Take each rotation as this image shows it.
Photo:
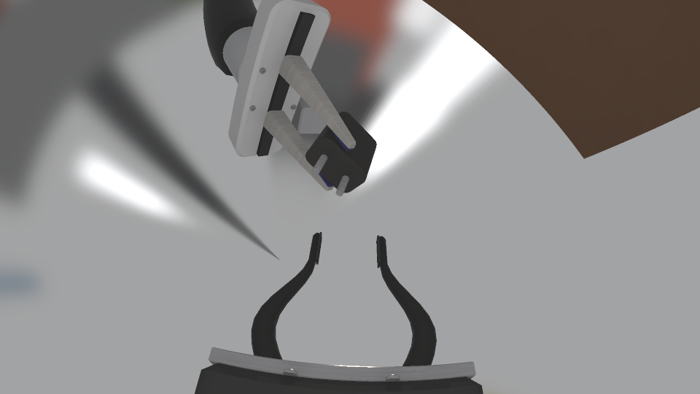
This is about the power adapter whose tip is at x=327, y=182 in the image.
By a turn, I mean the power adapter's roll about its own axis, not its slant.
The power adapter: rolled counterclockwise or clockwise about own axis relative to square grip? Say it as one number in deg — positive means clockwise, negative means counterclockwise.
+21
